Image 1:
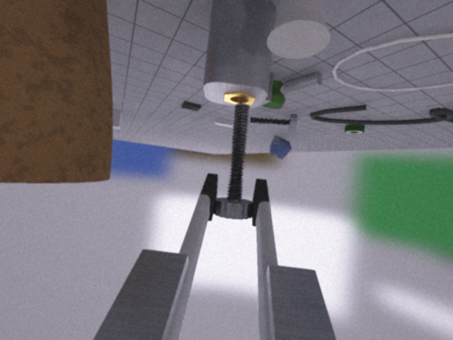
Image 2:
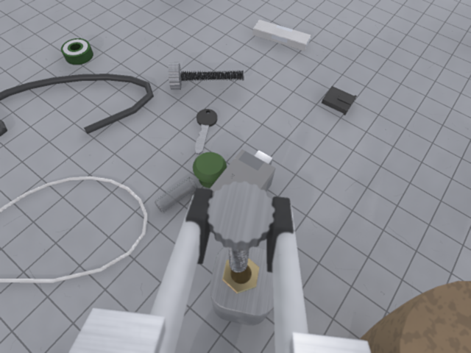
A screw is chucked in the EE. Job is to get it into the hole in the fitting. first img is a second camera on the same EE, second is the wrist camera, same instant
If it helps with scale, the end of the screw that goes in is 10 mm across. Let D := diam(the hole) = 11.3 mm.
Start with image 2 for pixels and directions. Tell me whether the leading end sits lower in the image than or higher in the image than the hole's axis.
higher
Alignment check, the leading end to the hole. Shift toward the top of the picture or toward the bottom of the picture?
down
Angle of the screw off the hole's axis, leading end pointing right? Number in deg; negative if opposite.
1.4
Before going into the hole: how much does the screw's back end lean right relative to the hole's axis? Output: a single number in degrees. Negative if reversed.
-1.4
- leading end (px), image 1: (242, 105)
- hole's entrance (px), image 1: (239, 99)
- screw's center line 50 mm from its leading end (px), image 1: (235, 186)
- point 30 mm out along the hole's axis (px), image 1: (233, 149)
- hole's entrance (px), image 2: (241, 273)
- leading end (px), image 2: (238, 263)
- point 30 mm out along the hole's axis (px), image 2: (244, 256)
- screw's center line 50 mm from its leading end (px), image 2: (239, 228)
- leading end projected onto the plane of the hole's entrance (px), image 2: (238, 264)
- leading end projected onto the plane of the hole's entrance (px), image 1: (242, 102)
